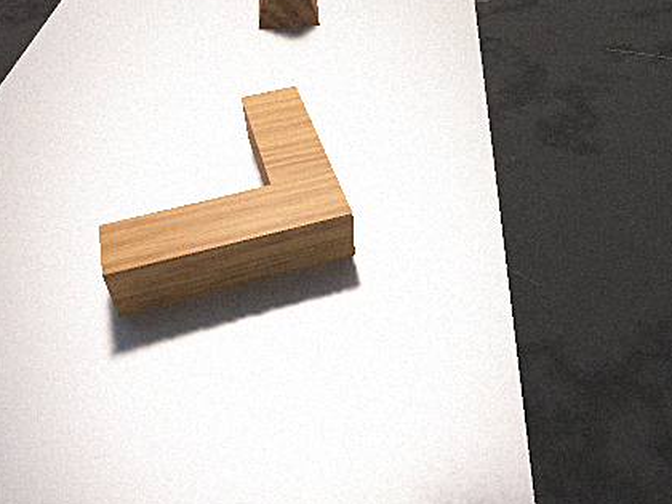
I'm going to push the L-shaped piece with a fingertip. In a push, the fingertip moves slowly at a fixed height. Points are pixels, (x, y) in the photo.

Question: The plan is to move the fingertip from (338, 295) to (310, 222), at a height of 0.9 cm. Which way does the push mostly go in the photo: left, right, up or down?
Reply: up

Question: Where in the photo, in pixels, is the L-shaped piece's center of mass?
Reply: (254, 202)

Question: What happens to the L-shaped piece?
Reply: It slides, and turns counterclockwise by about 20° (seen from above).
